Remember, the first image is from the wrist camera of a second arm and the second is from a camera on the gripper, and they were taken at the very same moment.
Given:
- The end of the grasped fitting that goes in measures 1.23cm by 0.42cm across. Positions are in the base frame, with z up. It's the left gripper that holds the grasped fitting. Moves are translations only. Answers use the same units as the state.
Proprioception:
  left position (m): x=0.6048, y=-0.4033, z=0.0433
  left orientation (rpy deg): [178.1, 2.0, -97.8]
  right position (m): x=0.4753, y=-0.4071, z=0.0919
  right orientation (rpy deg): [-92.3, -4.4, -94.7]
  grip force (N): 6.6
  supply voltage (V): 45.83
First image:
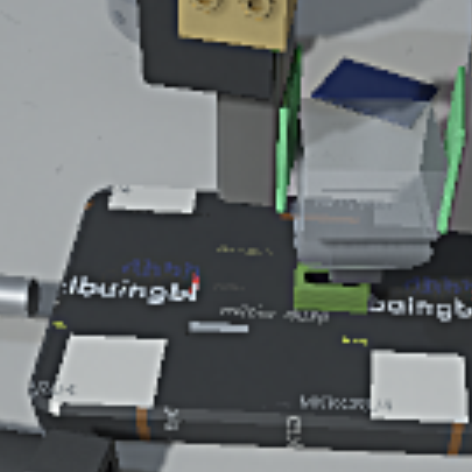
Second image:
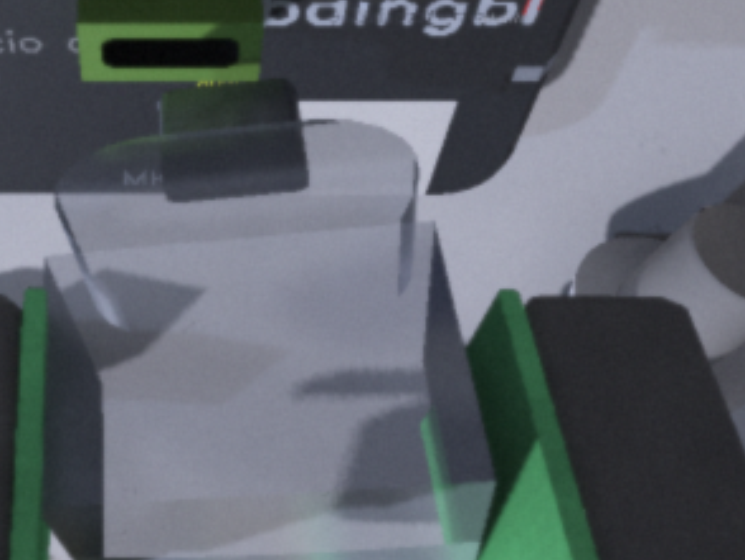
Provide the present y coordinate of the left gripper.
-0.4033 m
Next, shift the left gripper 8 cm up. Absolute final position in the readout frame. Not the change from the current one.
x=0.6048, y=-0.4033, z=0.1233
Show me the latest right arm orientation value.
[-92.3, -4.4, -94.7]
